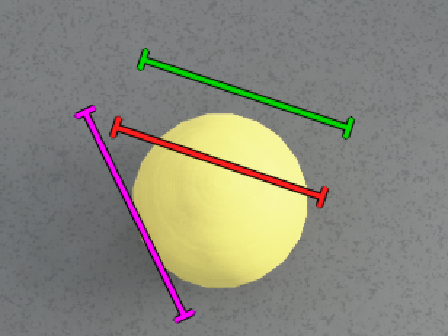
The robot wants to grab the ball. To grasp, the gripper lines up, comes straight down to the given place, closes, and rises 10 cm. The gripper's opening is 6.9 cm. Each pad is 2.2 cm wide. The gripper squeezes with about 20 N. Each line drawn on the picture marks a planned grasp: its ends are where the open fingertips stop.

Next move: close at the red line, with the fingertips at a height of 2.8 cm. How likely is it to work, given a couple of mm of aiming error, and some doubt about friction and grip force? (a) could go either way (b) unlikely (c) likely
c
